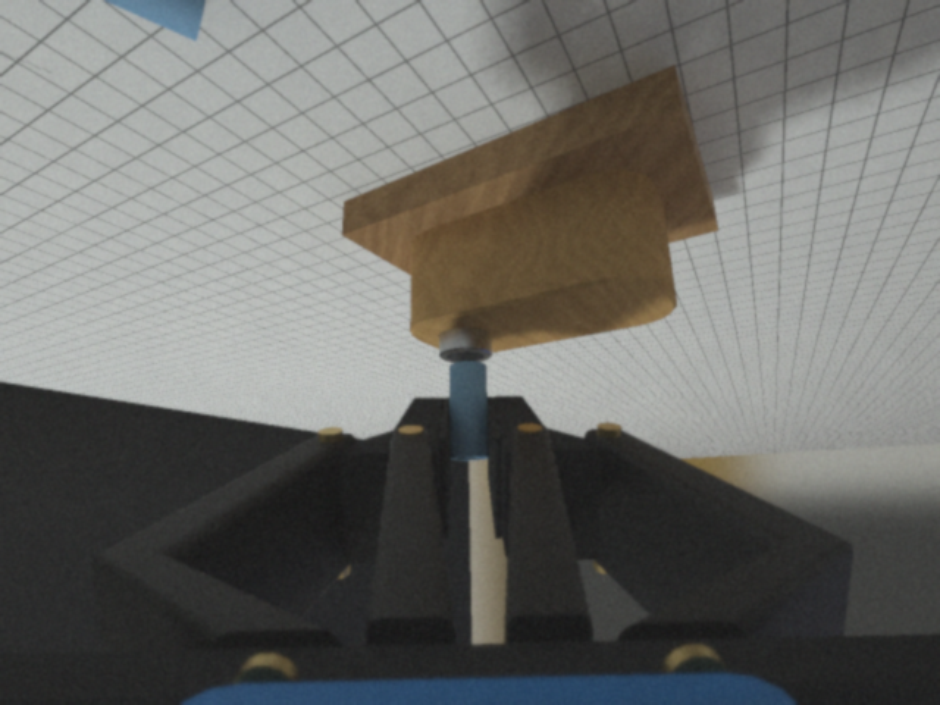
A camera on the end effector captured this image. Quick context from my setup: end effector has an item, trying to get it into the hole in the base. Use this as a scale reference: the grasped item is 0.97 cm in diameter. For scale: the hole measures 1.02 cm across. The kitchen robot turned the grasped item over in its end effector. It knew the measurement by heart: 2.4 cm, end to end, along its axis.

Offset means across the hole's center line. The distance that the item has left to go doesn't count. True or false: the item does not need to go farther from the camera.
False
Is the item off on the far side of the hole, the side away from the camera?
No
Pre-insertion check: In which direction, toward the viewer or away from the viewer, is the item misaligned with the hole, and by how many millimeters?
Toward the viewer, 3 mm
